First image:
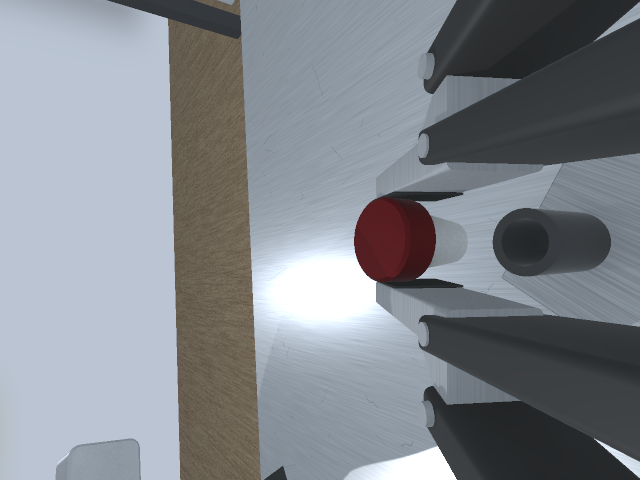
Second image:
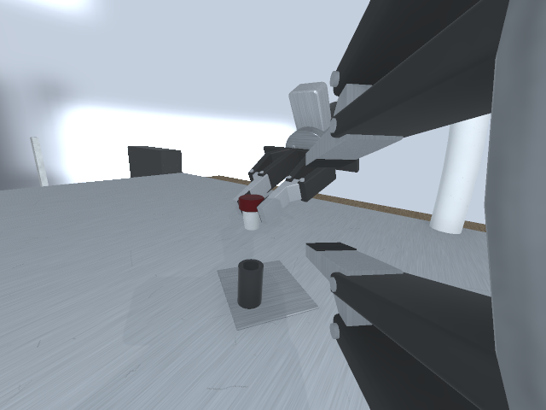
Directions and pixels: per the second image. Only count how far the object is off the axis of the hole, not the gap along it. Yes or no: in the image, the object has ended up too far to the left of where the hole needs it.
Yes
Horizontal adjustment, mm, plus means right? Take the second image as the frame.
1 mm
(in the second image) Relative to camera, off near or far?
Near
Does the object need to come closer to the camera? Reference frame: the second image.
No.
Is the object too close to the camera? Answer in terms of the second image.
Yes.
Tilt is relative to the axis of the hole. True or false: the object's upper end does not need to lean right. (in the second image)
false
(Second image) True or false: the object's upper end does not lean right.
true
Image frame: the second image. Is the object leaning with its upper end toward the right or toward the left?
Its upper end is leaning toward the left.
